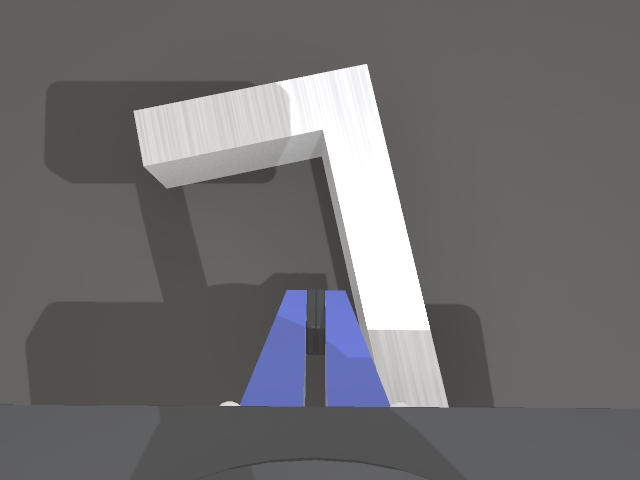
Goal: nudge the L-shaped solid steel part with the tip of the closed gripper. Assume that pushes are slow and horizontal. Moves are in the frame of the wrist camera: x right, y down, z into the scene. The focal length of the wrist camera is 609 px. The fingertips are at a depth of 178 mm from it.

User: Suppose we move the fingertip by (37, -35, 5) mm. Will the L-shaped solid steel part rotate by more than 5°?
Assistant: Yes.
